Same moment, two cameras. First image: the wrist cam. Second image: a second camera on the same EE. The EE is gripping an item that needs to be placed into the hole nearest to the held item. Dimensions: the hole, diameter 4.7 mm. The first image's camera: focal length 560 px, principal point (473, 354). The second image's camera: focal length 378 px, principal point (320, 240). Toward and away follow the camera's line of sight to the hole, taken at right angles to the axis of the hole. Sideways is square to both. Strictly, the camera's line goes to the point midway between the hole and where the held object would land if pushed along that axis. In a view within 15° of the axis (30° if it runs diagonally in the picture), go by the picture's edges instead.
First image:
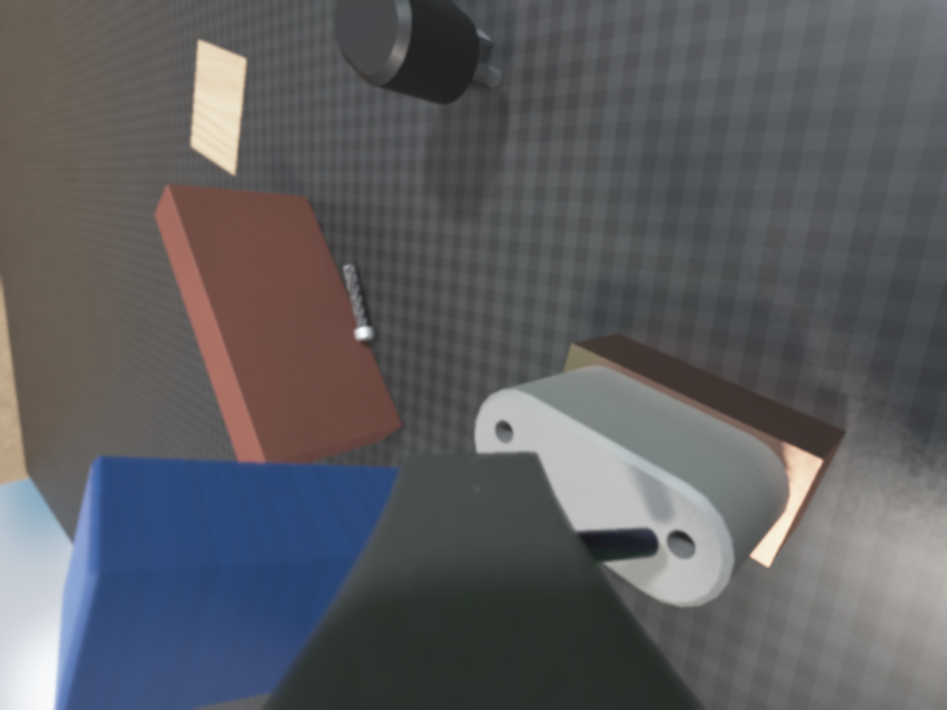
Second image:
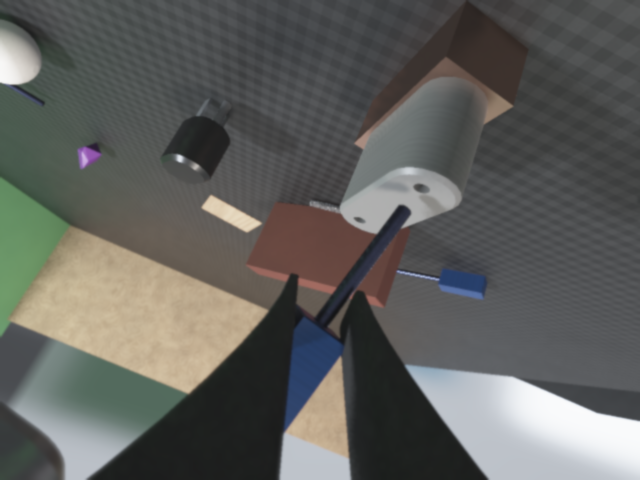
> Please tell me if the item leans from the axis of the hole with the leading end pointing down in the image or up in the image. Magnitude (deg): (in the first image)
down, 19°
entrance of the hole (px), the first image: (680, 544)
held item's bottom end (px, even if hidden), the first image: (648, 542)
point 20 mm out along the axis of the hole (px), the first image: (618, 601)
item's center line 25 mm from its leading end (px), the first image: (528, 551)
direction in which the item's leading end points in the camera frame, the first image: [0.79, 0.15, 0.59]
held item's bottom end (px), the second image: (406, 208)
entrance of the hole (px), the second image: (421, 188)
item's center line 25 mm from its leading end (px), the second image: (352, 280)
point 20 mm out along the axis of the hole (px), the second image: (399, 252)
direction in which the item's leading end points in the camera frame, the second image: [0.60, -0.79, 0.10]
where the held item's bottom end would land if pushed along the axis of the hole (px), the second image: (412, 190)
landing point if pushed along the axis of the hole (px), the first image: (665, 528)
